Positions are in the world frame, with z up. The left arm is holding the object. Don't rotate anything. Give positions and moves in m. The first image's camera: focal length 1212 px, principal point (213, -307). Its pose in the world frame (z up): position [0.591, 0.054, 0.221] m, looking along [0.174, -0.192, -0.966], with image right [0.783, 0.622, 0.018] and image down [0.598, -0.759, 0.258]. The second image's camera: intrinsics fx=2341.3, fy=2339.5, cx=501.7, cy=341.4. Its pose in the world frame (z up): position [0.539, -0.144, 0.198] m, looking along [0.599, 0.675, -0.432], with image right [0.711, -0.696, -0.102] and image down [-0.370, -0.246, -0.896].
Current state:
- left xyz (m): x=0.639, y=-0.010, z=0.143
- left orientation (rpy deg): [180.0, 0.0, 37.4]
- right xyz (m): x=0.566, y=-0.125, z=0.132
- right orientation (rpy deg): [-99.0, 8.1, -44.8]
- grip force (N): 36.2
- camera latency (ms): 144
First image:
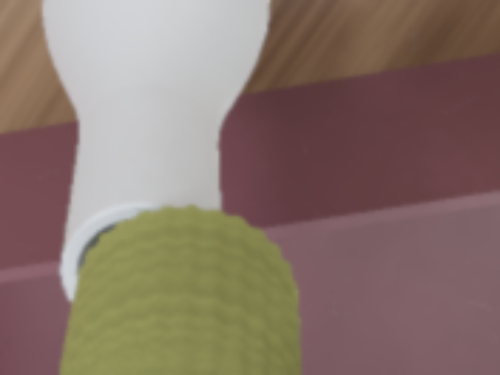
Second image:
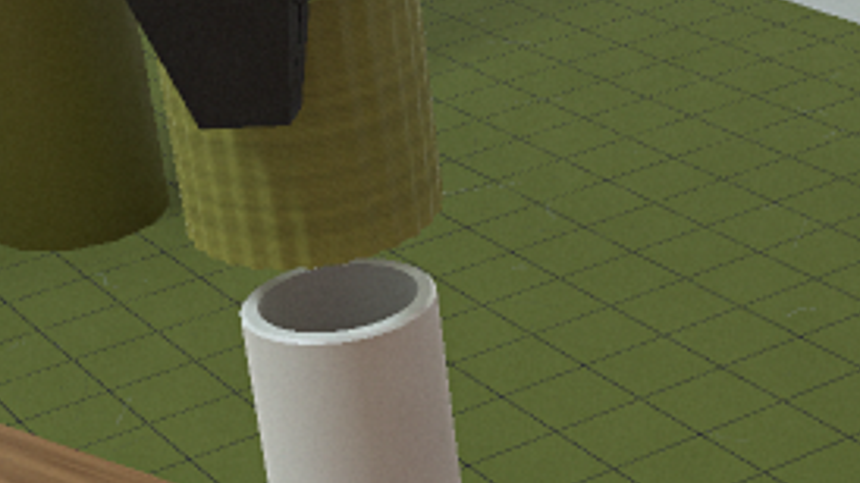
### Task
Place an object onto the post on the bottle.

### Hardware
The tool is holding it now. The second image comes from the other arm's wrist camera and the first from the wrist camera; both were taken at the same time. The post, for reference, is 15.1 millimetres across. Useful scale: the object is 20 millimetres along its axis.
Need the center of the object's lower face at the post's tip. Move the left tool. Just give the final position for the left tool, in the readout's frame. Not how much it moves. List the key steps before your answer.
Now at x=0.639, y=-0.010, z=0.143
Move by x=-0.002, y=-0.004, z=-0.005
x: 0.639 - 0.002 = 0.637
y: -0.010 - 0.004 = -0.014
z: 0.143 - 0.005 = 0.138
So: x=0.637, y=-0.014, z=0.138
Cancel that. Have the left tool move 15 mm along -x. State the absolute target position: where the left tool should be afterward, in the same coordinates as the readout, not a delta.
x=0.624, y=-0.010, z=0.143
